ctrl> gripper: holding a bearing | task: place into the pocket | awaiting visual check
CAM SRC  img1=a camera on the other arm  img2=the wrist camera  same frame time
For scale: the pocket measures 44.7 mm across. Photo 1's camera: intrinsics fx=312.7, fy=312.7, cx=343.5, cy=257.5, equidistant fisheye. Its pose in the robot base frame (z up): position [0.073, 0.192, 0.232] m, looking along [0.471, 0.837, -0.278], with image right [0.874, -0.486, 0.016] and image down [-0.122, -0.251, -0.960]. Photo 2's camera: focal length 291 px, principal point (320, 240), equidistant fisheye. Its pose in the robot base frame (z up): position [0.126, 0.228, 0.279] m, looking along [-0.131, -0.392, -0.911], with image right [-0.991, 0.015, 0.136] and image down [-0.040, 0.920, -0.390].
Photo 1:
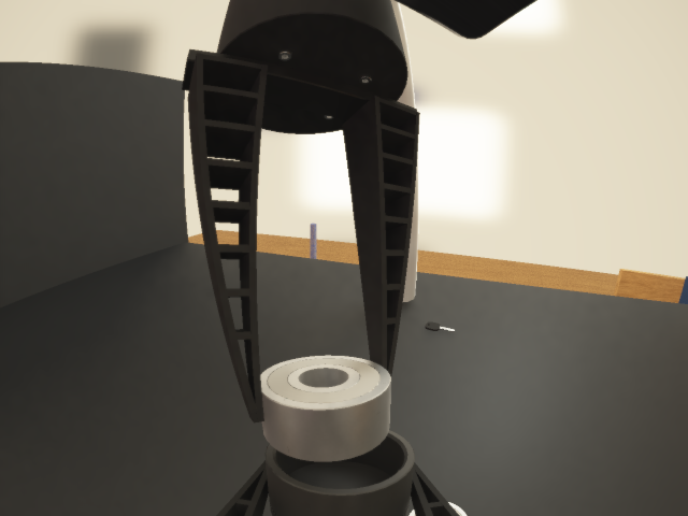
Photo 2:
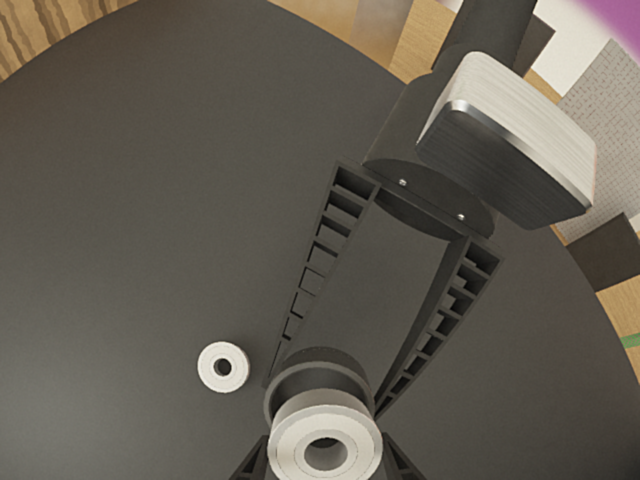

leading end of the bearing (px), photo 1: (326, 423)
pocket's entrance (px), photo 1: (340, 450)
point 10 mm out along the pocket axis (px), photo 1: (340, 426)
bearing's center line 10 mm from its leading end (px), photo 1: (324, 399)
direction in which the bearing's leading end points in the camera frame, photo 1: [0.03, 1.00, 0.03]
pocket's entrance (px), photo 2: (318, 412)
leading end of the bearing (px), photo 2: (322, 433)
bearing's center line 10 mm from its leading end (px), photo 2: (324, 444)
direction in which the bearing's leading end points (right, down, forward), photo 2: [-0.05, 0.16, 0.99]
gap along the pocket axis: 8.8 mm
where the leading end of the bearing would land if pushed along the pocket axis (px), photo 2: (323, 423)
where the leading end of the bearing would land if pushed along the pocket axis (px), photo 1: (326, 444)
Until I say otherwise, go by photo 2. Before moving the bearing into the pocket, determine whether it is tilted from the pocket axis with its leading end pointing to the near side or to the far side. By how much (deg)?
4.9° to the far side
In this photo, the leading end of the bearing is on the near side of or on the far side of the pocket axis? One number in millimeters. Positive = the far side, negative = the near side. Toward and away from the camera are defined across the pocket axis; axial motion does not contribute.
6.1
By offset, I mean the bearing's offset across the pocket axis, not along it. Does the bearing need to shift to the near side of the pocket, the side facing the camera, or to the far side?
near
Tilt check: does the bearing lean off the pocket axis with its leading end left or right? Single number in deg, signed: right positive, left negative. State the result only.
-5.1
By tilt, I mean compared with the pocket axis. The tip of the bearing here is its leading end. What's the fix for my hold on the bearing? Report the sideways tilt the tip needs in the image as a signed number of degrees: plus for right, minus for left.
5.1°
